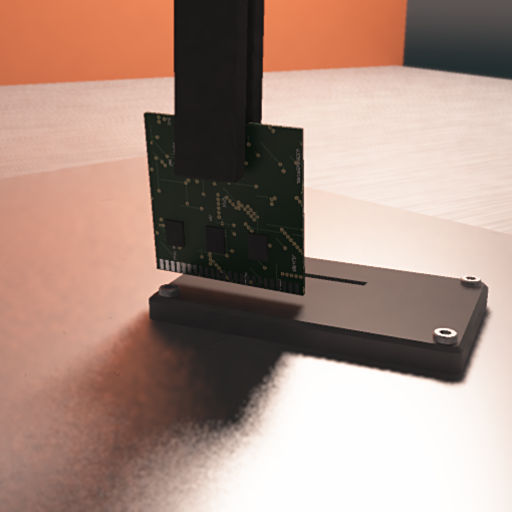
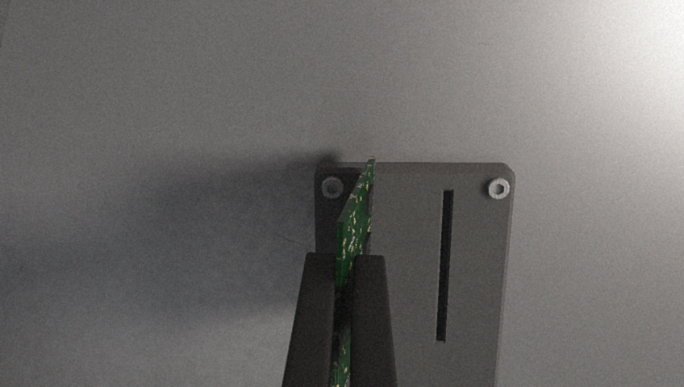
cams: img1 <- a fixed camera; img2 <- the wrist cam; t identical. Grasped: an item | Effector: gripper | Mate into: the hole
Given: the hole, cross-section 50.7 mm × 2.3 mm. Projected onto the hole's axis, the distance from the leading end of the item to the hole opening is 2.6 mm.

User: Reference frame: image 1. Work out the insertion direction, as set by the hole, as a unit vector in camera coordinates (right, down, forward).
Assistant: [-0.02, 0.97, 0.26]
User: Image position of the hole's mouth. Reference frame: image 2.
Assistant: [443, 269]
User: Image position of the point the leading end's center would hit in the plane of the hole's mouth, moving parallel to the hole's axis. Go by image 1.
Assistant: [228, 289]
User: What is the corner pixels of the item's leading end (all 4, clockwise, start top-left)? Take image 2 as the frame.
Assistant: [370, 157], [375, 158], [367, 310], [362, 309]
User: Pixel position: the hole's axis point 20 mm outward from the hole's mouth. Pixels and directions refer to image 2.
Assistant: [452, 301]
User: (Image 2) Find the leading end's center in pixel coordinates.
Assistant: [368, 237]
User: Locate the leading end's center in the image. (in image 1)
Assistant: [228, 281]
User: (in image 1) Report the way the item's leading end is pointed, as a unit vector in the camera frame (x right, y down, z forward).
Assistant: [0.03, 0.92, 0.39]
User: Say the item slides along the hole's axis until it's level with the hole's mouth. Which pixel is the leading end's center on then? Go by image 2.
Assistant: [368, 233]
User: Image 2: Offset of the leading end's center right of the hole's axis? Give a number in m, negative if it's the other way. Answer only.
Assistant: -0.0204
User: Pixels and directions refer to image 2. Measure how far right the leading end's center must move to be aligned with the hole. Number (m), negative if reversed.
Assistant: 0.0204
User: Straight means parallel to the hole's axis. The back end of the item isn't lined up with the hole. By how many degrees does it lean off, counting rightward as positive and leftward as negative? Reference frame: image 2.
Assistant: -8.7°
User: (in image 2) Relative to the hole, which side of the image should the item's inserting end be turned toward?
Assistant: Left
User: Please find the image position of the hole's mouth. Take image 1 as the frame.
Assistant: [288, 272]
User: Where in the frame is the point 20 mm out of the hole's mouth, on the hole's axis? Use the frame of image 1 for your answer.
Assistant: [290, 213]
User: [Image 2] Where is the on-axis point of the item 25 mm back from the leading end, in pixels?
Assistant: [355, 274]
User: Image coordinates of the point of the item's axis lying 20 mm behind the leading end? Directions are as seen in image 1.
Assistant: [225, 222]
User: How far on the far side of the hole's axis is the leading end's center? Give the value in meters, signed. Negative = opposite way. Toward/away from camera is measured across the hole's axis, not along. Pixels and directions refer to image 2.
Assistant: -0.0159
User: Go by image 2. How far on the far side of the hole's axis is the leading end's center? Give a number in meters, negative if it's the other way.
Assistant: -0.0159
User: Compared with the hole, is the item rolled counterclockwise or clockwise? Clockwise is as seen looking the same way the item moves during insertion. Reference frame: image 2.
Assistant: clockwise
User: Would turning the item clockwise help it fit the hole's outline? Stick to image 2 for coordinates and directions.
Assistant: No.
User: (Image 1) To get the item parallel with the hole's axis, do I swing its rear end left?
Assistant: no
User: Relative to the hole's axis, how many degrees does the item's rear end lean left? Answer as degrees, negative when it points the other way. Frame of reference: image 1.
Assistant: 2.9
